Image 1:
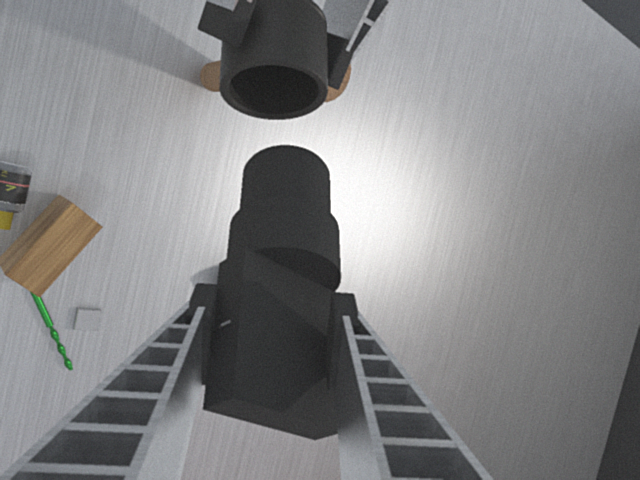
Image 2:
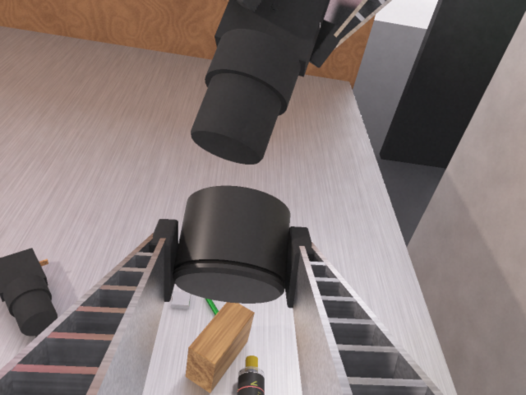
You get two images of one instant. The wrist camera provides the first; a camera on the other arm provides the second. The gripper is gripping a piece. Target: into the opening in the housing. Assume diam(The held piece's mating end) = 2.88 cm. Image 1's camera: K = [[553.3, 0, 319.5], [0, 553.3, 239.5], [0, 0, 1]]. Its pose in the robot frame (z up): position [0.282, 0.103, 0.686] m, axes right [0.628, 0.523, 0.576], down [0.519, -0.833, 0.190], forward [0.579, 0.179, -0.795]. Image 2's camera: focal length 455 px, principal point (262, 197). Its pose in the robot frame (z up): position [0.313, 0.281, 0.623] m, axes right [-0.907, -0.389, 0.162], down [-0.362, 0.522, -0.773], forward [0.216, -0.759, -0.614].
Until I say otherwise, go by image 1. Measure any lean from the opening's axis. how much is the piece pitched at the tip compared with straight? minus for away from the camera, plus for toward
-18°
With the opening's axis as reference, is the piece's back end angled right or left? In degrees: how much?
1° left
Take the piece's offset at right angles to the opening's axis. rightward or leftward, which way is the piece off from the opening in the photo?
rightward
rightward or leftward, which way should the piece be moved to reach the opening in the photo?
leftward
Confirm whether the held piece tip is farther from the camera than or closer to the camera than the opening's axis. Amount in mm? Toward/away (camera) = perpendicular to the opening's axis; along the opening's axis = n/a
7.0 mm farther
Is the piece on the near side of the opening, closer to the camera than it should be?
No
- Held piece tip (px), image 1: (286, 174)
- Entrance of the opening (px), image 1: (273, 93)
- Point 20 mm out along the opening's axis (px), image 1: (272, 148)
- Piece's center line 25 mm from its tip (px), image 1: (284, 236)
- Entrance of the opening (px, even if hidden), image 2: (238, 210)
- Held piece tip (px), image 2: (225, 148)
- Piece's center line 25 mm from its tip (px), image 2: (247, 90)
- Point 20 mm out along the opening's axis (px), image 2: (245, 160)
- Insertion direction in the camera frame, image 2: [-0.10, 0.89, -0.45]
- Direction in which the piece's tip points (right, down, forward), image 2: [-0.32, 0.92, -0.23]
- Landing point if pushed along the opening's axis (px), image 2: (215, 210)
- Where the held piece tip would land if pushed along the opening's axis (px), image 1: (287, 105)
